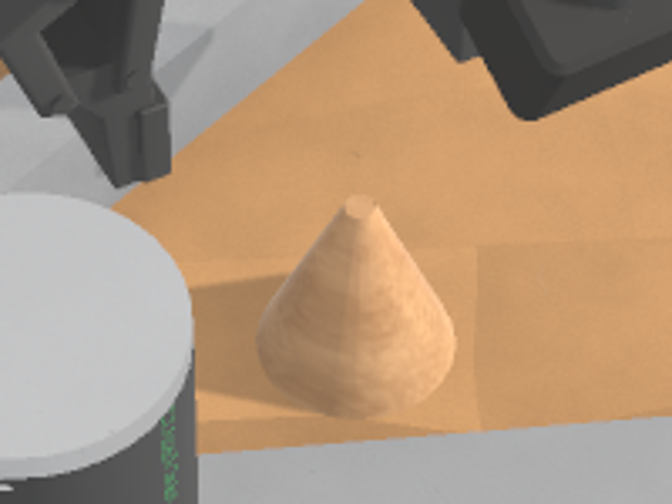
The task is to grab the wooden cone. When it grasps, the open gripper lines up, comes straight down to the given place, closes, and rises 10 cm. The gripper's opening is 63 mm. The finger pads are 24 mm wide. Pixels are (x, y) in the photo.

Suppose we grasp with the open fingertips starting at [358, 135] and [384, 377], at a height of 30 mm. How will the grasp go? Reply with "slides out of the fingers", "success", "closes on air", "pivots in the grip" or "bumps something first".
success
